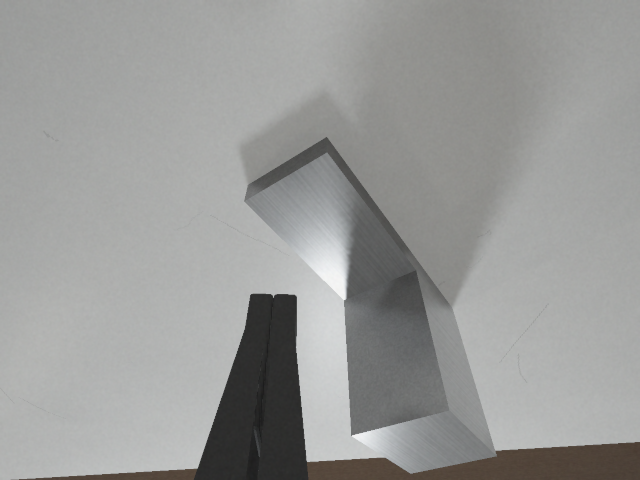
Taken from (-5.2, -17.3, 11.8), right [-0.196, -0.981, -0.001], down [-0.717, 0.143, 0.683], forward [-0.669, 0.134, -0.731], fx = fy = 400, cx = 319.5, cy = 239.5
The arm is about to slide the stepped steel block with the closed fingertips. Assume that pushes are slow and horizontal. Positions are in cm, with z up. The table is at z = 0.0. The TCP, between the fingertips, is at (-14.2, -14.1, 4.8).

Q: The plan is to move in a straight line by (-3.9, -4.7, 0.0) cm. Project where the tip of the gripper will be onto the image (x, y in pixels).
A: (437, 363)

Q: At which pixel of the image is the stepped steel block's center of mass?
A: (399, 338)

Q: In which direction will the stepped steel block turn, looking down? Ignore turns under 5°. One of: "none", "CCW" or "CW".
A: CW
